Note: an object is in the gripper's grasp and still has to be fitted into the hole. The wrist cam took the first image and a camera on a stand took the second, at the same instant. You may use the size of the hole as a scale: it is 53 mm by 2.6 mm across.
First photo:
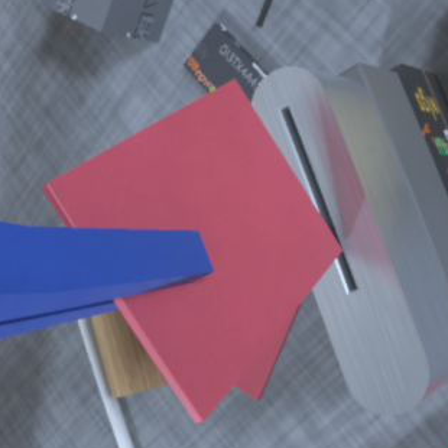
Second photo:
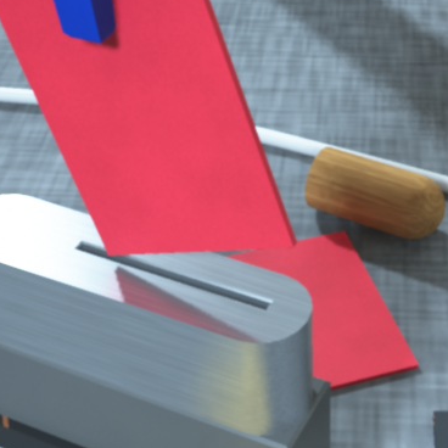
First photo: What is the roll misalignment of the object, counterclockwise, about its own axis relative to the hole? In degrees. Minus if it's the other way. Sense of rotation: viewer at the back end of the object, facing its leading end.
+2
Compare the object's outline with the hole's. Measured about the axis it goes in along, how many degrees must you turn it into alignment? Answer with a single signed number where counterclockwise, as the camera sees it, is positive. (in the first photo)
-2 degrees
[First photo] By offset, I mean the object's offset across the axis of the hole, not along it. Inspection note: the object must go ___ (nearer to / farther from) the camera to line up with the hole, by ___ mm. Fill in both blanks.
Nearer to, 3.1 mm
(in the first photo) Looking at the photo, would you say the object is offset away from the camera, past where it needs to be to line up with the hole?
Yes
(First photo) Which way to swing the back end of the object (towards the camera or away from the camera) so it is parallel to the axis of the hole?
Away
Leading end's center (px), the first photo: (286, 166)
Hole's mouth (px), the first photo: (317, 197)
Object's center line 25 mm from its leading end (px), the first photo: (246, 202)
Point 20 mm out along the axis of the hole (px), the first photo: (280, 199)
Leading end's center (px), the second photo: (198, 250)
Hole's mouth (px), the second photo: (170, 274)
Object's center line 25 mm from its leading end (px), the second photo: (159, 156)
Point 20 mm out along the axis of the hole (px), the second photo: (162, 209)
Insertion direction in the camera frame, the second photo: [0.00, 0.77, 0.64]
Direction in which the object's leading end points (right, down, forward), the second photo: [0.29, 0.84, 0.46]
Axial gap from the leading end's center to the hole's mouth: 10.9 mm
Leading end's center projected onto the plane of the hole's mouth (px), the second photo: (201, 284)
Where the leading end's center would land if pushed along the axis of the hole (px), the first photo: (306, 166)
